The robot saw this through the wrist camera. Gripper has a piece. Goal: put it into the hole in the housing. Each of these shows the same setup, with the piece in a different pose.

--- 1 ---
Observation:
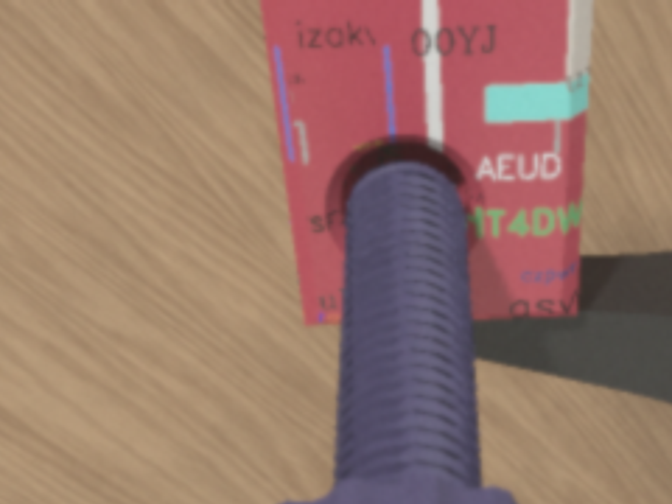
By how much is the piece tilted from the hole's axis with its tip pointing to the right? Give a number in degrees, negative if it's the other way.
0.0
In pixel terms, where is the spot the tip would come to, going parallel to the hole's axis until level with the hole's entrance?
[405, 211]

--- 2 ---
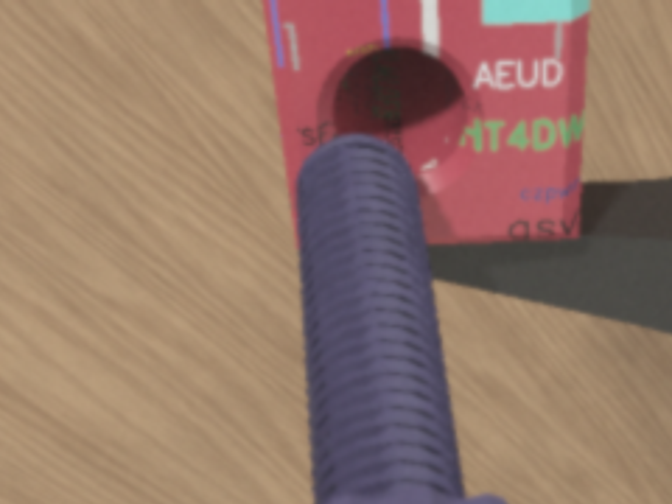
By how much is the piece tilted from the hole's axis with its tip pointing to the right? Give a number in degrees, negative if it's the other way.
-4.8
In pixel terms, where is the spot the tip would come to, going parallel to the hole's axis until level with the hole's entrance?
[356, 171]

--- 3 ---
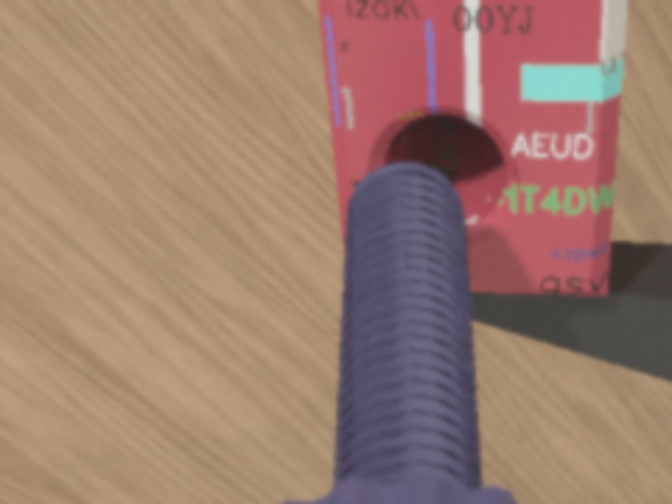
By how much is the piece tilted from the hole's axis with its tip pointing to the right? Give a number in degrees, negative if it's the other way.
-7.3
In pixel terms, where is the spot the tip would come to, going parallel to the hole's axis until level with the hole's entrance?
[416, 167]

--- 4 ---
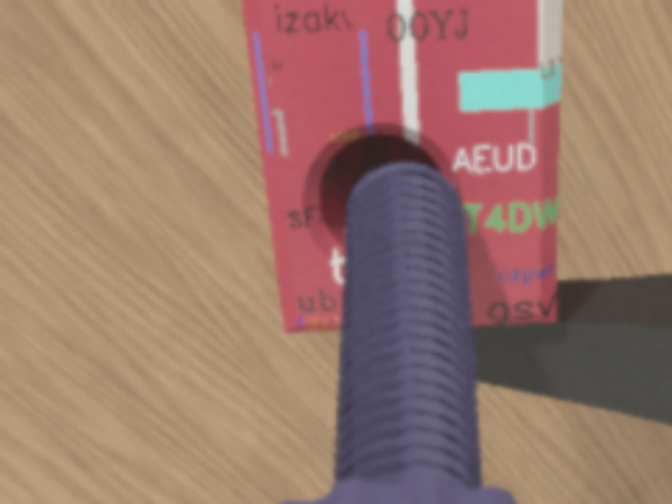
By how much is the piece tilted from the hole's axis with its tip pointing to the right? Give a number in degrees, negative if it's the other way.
-0.4
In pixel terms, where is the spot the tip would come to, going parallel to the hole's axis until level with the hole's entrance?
[405, 205]

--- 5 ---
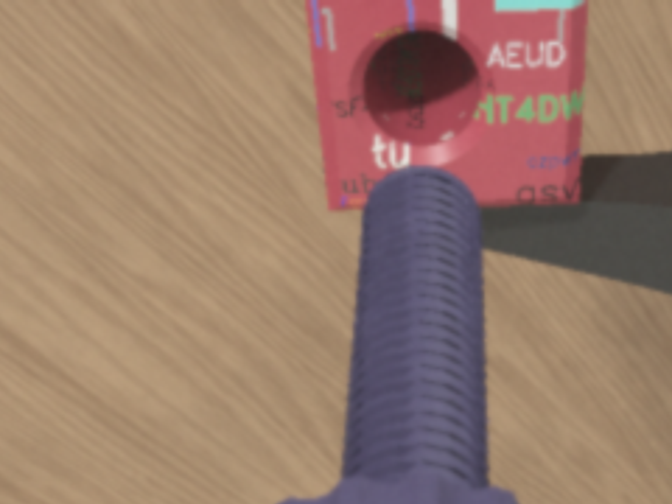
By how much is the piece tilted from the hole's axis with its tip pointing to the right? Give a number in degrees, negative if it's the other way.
+0.8
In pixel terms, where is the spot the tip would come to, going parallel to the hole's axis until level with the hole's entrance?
[421, 110]

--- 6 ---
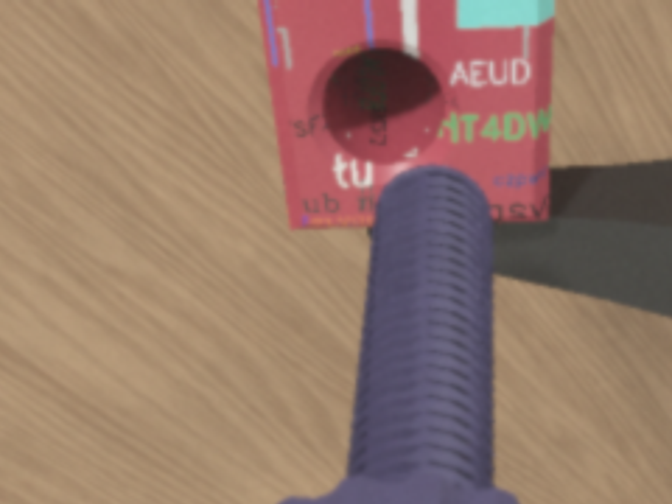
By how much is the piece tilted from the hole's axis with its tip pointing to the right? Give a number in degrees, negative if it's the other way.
+2.6
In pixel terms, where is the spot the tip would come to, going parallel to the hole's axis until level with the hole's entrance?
[430, 133]
